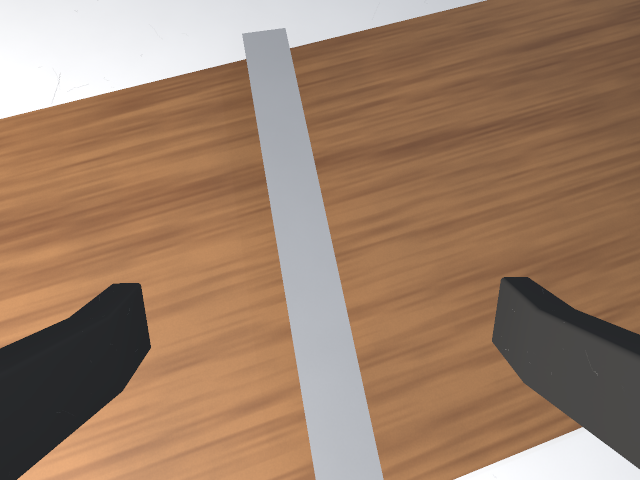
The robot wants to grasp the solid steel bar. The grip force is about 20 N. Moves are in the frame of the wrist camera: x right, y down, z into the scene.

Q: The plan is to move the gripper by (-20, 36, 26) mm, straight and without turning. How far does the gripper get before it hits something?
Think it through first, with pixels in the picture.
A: Path of the gripper's tip: (322, 314) to (269, 397)
Height above the table: 78 mm to 41 mm
Nothing is in the way.
Answer: All the way
